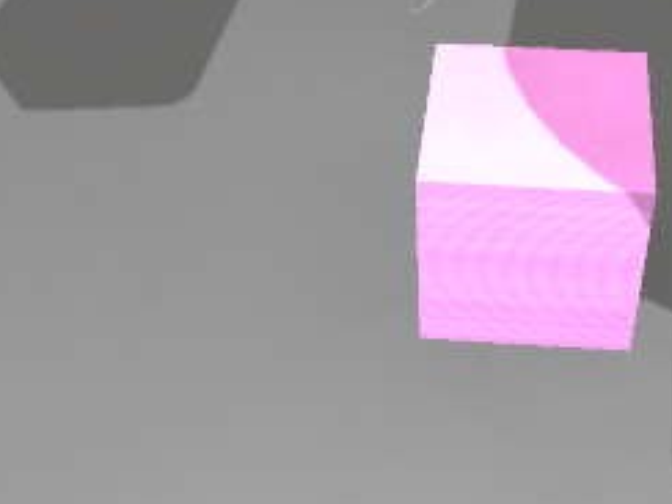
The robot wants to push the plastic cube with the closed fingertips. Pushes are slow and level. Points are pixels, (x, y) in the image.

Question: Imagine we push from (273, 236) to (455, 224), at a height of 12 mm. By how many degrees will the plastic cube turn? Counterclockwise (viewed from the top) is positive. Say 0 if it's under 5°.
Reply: 0
